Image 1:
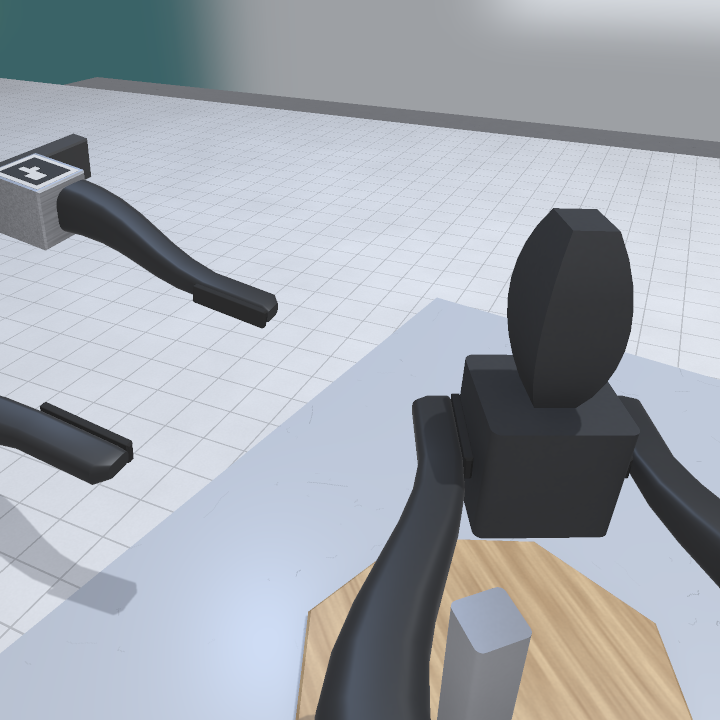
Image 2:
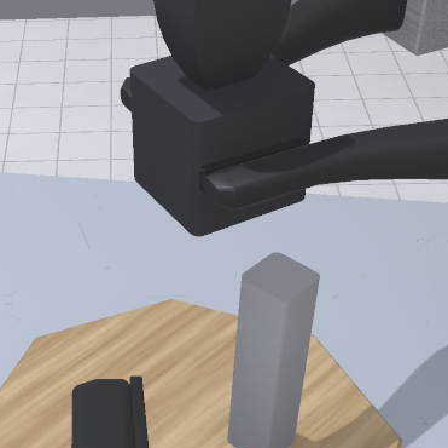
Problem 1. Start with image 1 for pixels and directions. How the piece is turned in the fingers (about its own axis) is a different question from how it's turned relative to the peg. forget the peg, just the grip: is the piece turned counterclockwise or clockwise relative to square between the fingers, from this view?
counterclockwise

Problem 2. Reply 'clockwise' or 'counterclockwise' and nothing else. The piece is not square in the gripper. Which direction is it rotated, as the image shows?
counterclockwise

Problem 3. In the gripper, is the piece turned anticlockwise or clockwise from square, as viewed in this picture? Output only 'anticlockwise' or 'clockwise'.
anticlockwise

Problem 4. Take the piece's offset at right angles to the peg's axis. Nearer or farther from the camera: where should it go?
nearer

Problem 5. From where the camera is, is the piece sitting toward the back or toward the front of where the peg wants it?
back

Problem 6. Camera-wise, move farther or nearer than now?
Nearer

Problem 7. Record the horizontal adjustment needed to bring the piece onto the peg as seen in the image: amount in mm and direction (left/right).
1.7 mm left

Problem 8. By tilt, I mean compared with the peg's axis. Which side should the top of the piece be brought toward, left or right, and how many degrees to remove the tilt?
Left, 1.6°

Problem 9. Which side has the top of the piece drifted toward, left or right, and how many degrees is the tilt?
Right, 1.6°

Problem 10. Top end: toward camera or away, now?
away

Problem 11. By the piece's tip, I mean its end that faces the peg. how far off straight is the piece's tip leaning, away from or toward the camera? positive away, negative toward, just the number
-1.6°

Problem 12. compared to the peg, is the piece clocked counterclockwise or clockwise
clockwise
